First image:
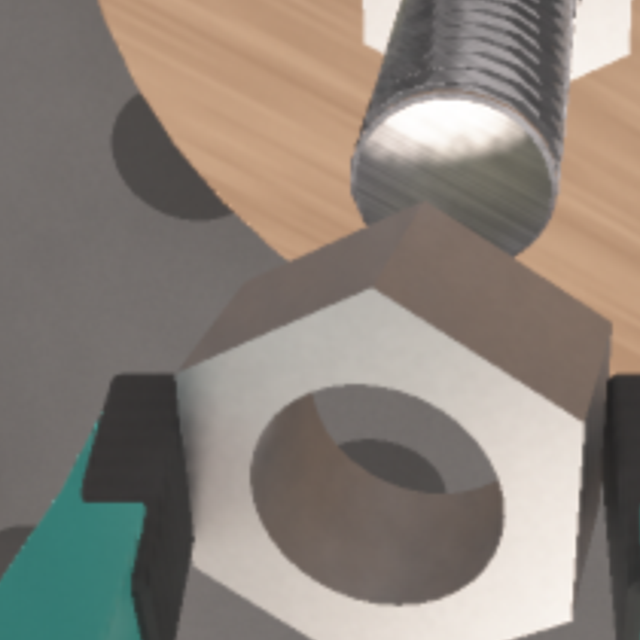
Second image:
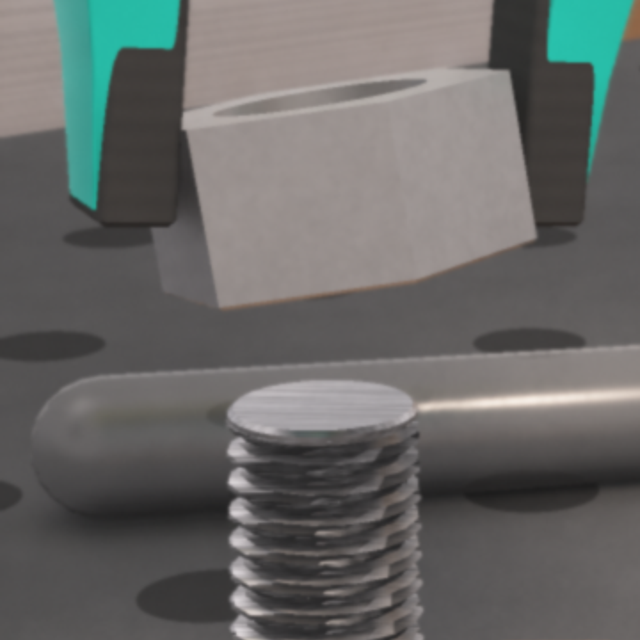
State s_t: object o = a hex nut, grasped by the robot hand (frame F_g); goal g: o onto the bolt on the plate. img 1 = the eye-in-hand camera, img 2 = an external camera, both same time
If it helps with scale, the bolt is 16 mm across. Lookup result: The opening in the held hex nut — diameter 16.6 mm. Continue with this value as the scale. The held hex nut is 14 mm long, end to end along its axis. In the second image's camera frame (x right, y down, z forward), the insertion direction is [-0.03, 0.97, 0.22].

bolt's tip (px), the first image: [453, 187]
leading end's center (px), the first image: [424, 394]
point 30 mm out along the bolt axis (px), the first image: [399, 451]
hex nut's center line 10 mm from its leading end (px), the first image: [389, 469]
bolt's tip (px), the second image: [323, 404]
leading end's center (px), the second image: [350, 268]
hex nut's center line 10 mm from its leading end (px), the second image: [328, 142]
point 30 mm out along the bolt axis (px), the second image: [317, 43]
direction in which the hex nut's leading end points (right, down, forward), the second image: [0.14, 0.98, 0.15]
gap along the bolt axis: 13.6 mm
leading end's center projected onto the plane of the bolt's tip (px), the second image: [353, 434]
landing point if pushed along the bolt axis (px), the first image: [445, 284]

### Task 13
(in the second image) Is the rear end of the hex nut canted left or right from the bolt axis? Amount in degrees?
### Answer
9° left

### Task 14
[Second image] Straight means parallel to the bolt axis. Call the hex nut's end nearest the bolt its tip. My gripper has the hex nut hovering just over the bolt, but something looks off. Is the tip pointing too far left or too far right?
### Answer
Too far right.

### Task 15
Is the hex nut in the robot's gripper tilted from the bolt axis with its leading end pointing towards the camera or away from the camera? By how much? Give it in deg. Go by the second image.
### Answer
6° towards

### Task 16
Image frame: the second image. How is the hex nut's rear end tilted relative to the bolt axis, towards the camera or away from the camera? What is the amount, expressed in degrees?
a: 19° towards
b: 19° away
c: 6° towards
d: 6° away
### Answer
d

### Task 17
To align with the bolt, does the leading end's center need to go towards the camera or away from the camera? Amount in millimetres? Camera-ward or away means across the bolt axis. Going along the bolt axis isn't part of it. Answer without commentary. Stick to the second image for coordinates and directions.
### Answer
8.4 mm away

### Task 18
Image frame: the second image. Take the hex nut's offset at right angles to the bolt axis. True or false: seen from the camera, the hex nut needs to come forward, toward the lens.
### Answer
False
